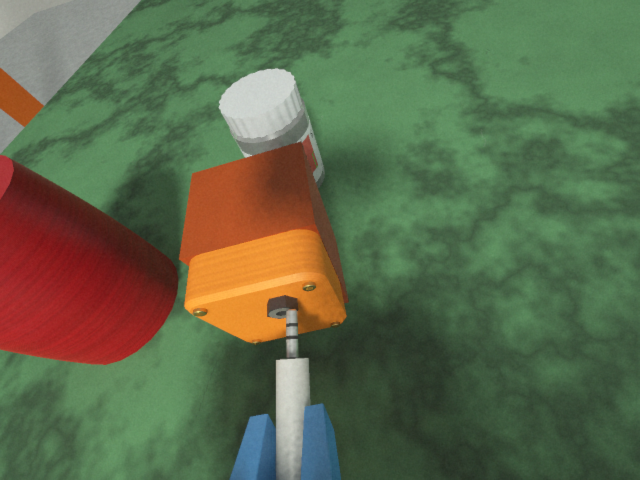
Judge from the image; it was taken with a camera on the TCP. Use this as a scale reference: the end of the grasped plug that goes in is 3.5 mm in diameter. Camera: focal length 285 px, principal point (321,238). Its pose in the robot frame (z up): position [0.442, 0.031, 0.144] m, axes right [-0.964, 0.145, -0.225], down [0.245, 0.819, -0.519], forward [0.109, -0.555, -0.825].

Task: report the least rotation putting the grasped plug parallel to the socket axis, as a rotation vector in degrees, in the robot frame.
[9, 0, 7]

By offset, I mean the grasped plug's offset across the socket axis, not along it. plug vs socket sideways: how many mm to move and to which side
2.8 mm, left

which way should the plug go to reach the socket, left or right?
left
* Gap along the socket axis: 0.4 mm

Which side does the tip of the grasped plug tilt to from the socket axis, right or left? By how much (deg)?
4° right

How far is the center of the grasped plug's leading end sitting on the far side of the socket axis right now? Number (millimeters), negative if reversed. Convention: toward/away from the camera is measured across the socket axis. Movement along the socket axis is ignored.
-3.4

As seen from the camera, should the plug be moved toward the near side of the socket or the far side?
far

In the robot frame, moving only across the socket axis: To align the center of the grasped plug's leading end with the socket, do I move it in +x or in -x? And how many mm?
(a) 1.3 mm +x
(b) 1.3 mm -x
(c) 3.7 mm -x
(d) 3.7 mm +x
d
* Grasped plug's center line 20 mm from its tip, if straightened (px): (298,381)
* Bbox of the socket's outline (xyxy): [275, 310, 289, 315]
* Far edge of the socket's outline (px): (283,315)
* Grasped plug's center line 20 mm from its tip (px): (292,382)
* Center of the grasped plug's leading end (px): (291,309)
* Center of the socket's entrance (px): (282,313)
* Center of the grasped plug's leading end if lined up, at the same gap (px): (282,314)

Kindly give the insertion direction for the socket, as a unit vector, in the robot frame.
[0.00, -1.00, 0.00]
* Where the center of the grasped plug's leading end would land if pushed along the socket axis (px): (291,308)
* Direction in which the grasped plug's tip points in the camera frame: [-0.06, -0.92, 0.40]

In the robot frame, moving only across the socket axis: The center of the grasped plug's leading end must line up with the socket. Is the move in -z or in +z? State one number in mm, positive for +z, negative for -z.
-2.4

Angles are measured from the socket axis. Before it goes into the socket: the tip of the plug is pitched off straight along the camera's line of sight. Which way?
Toward the lens
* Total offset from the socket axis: 4.5 mm
